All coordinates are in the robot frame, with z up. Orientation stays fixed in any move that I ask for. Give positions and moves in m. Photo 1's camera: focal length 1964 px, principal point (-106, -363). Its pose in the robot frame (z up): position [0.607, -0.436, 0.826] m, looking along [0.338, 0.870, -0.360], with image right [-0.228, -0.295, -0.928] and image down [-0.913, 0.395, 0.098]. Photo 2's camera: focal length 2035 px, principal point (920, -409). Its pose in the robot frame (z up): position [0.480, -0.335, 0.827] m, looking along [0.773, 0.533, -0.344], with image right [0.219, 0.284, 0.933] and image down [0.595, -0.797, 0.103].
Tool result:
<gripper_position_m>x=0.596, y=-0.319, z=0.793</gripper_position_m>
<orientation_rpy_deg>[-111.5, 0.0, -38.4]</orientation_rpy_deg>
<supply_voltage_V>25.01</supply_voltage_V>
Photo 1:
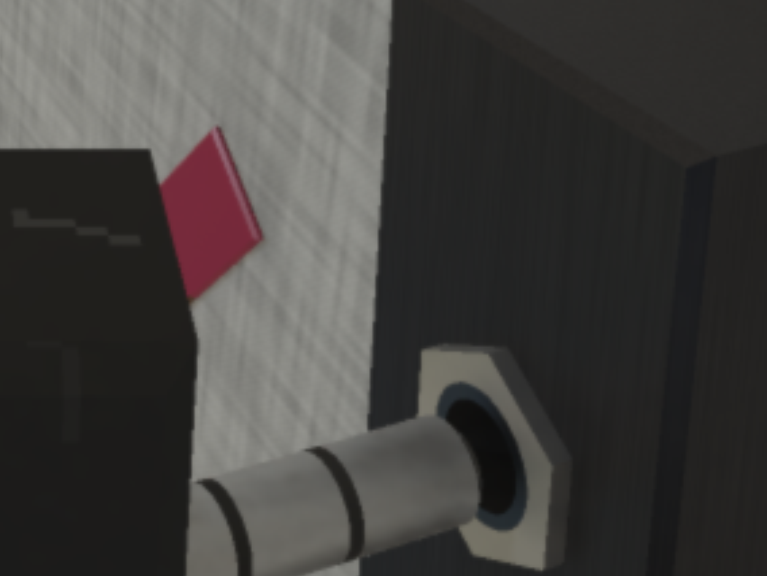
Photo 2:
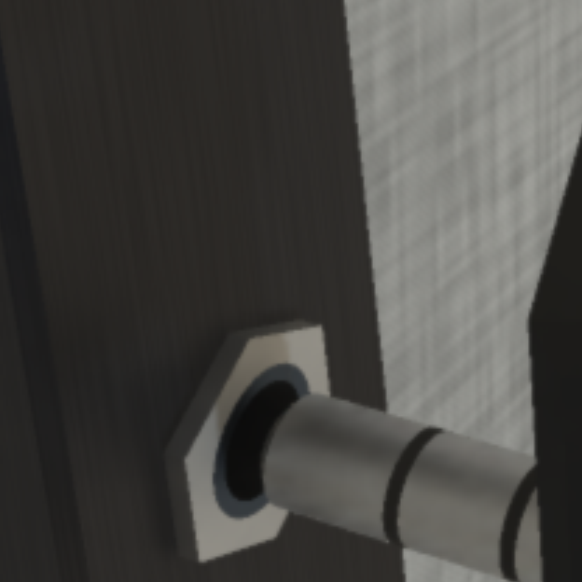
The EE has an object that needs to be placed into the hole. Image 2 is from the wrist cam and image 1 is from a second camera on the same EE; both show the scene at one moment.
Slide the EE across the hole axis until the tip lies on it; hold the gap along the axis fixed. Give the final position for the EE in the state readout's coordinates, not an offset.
x=0.596, y=-0.319, z=0.793
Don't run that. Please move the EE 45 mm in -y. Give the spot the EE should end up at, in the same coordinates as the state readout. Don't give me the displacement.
x=0.596, y=-0.364, z=0.793
